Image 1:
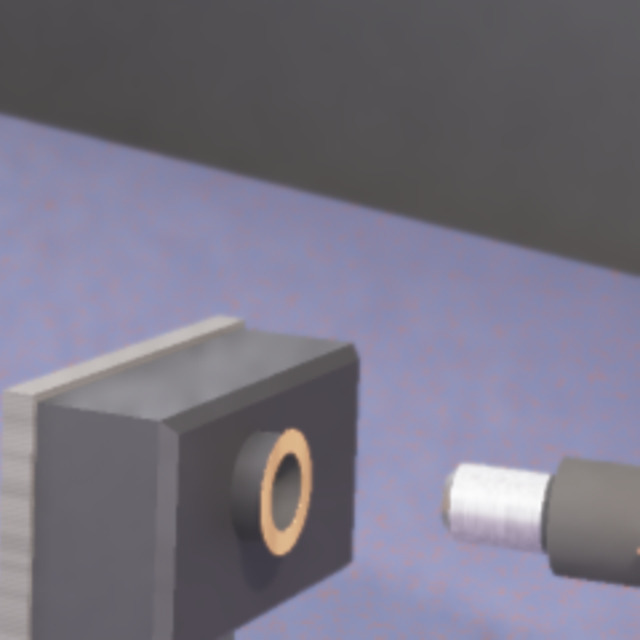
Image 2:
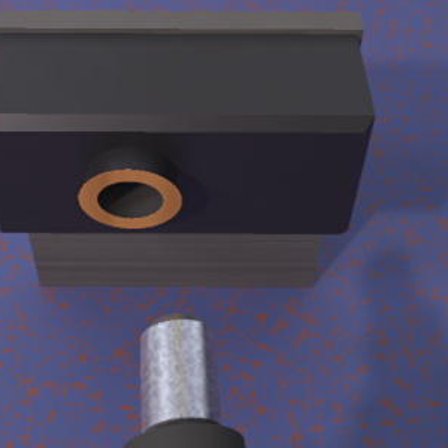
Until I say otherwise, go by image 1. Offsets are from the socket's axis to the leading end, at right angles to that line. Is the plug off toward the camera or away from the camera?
away from the camera

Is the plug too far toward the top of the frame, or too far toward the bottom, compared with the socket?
Too far toward the top

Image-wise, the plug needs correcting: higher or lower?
Lower

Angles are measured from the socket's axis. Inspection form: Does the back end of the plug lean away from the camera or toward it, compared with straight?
The back end leans 4° away from the camera.

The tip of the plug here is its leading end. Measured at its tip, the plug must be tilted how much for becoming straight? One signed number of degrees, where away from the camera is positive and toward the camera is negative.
+4°

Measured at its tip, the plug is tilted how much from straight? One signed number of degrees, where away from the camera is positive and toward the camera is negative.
-4°
